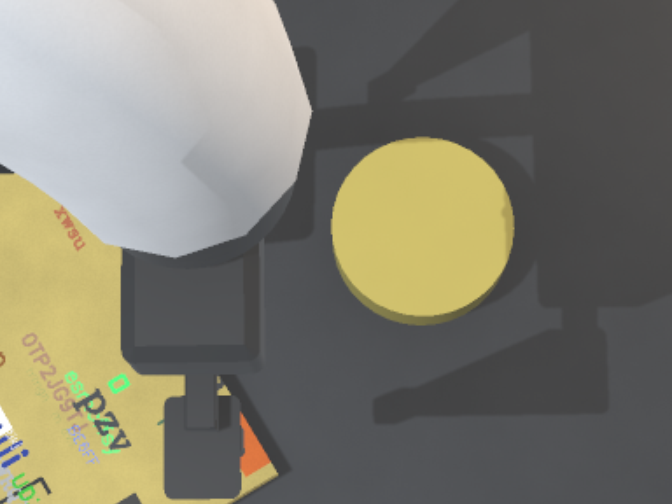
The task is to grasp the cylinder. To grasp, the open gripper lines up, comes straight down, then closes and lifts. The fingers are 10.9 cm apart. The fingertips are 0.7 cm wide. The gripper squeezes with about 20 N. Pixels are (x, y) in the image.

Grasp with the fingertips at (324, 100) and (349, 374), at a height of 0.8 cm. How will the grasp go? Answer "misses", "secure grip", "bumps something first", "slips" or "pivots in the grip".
slips
